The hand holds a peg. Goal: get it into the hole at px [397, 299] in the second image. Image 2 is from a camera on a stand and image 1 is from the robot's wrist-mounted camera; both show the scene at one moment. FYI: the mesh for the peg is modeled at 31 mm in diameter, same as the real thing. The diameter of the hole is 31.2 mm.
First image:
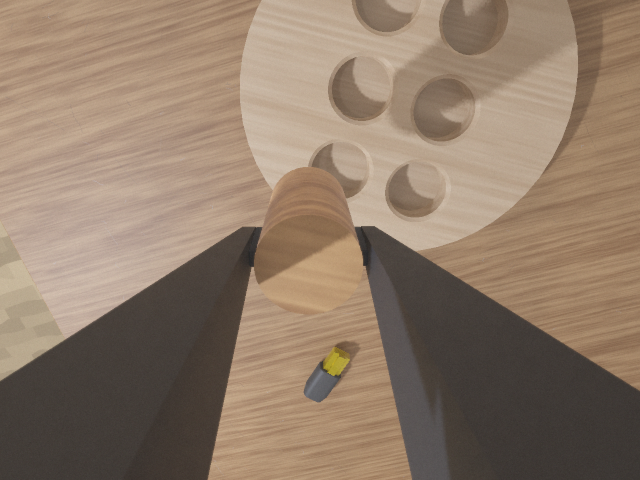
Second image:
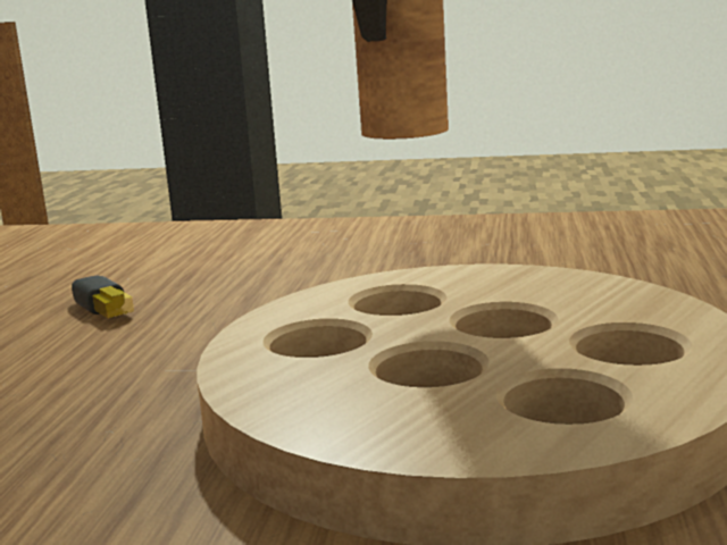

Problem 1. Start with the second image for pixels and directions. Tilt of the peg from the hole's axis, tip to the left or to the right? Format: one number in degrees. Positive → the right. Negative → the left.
0

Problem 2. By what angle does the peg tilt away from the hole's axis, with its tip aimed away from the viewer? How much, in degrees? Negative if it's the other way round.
1

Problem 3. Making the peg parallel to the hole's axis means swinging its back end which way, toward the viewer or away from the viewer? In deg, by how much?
1° away

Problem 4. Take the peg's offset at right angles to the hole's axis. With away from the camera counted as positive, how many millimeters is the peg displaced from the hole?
15.0 mm

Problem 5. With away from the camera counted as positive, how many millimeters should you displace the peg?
-15.0 mm
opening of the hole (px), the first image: (340,172)
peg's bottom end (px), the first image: (308,203)
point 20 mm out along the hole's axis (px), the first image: (342,181)
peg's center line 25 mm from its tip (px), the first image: (308,223)
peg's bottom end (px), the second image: (404,131)
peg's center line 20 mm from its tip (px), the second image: (401,74)
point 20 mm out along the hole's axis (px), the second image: (394,244)
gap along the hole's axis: 57.2 mm
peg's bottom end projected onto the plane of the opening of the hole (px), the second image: (412,285)
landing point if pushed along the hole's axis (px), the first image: (310,173)
